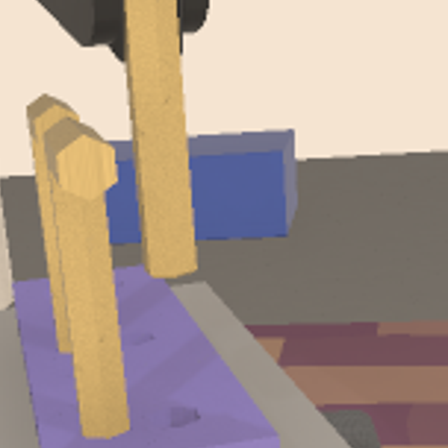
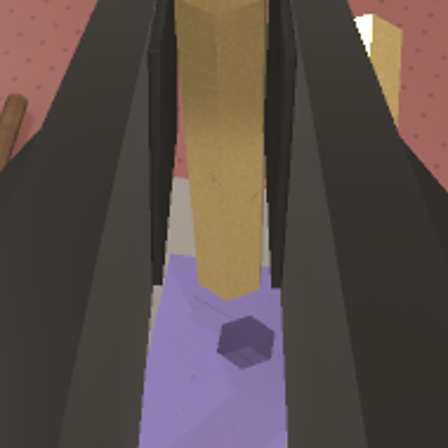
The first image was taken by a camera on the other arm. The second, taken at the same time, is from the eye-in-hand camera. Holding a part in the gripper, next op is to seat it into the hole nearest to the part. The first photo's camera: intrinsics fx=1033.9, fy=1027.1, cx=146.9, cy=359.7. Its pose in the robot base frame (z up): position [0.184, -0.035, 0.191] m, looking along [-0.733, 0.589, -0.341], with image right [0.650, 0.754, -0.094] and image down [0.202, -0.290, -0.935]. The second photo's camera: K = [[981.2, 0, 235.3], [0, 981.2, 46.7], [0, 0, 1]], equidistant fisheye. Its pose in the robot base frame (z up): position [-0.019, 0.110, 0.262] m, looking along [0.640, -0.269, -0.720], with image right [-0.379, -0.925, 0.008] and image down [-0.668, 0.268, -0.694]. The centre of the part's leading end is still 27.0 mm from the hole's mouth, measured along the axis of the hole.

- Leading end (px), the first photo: (170, 272)
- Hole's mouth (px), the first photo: (174, 416)
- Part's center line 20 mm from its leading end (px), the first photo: (161, 161)
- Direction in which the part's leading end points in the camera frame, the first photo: [0.09, 0.95, 0.30]
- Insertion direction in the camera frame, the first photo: [0.09, 0.94, 0.34]
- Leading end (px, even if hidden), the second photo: (230, 272)
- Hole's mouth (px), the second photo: (246, 341)
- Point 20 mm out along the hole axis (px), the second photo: (248, 282)
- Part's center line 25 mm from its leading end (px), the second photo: (227, 175)
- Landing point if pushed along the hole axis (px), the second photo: (230, 355)
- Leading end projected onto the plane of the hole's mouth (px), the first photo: (182, 409)

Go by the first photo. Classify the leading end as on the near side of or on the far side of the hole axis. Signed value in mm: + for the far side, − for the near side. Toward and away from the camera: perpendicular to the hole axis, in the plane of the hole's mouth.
3.2

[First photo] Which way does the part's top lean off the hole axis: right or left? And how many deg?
0°

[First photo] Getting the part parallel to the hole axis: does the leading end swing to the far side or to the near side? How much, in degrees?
3° to the far side

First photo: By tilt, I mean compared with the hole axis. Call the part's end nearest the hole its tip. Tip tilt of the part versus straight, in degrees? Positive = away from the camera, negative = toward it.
-3°

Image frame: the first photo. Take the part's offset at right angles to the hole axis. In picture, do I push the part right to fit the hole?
No

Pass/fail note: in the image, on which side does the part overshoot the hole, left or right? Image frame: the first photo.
Right
